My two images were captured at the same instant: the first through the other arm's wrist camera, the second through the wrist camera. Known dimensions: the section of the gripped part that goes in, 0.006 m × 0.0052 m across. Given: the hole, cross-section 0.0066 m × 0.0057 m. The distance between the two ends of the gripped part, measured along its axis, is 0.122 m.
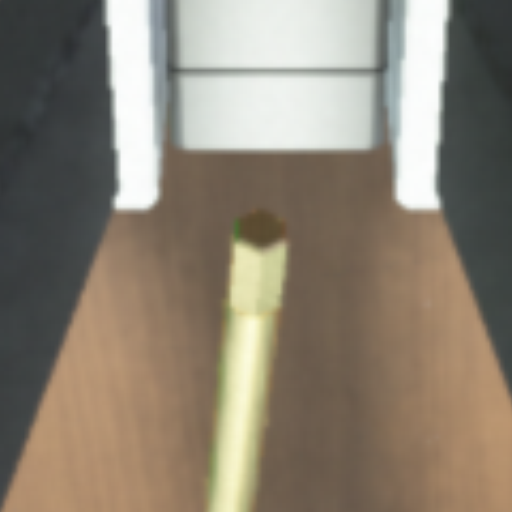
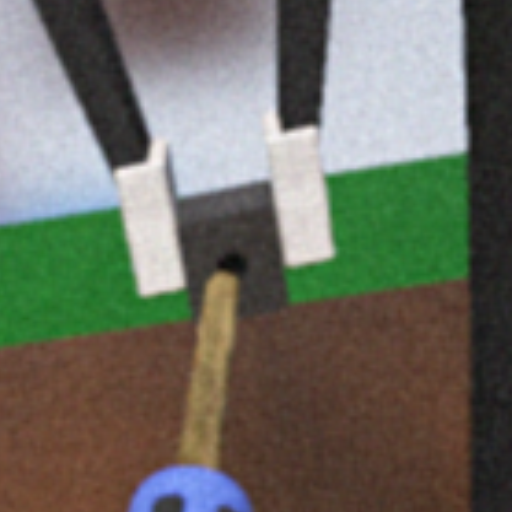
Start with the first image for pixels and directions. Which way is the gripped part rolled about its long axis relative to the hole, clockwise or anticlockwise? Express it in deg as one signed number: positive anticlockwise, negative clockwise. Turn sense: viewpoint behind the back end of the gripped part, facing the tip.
-3

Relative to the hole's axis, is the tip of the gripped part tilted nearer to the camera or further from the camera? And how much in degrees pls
nearer, 7°

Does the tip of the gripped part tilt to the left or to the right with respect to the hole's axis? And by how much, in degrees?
right, 5°

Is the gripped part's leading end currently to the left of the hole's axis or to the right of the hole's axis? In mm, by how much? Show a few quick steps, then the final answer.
Tip at (261, 229), hole at (277, 79)
Gap along the axis ≈ 17.1 mm
Pushed straight in, it lands at (260, 91)
Its miss has a component of 16.9 px to the left
Scale that way ≈ 10.4 px/mm
Offset = 16.9 / 10.4 = 1.6 mm
Final answer: left, 1.6 mm
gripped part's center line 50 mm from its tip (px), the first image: (229, 507)
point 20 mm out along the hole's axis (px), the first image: (277, 238)
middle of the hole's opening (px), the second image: (233, 267)
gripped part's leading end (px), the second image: (223, 286)
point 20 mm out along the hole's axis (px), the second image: (234, 299)
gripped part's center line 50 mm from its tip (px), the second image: (203, 431)
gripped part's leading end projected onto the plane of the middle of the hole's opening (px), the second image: (223, 260)
